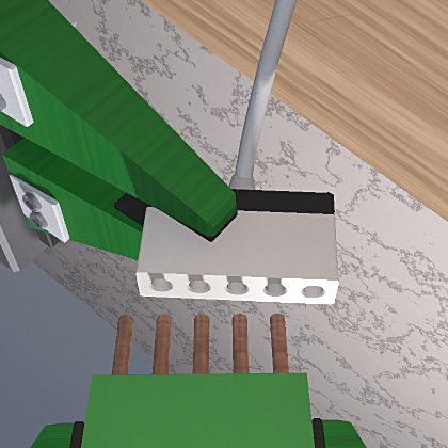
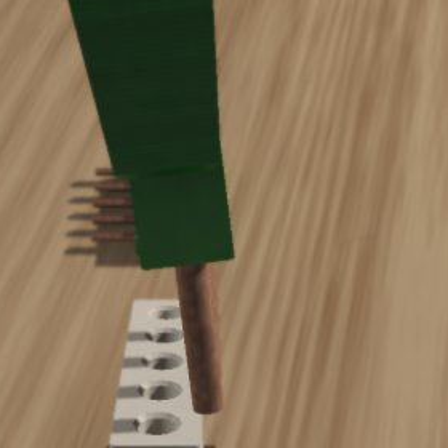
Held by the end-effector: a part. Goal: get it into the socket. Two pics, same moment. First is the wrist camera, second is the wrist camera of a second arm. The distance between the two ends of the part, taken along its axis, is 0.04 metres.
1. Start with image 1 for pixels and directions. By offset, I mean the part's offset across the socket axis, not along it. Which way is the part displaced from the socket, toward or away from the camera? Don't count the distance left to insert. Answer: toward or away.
away

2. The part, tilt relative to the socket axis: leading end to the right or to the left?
Left

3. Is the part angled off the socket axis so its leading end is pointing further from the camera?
Yes

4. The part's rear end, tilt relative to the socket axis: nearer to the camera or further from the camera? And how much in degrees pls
Nearer, 7°
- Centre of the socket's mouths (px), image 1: (236, 288)
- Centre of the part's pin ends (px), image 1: (201, 318)
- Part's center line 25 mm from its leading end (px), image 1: (199, 429)
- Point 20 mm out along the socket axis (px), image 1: (232, 379)
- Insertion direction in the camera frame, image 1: [0.04, -0.78, 0.63]
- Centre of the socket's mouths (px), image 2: (162, 361)
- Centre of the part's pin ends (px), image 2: (207, 351)
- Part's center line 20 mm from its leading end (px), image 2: (186, 182)
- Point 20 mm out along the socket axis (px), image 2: (161, 203)
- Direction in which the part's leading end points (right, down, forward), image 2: [0.12, 0.99, 0.08]
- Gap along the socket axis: 4 mm
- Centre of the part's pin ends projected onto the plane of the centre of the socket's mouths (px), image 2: (207, 386)
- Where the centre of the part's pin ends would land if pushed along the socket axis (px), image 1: (203, 300)

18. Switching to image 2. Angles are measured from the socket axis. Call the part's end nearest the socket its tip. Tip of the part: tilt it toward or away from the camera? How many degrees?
Away, 4°

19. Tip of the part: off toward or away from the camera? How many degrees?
Toward, 4°
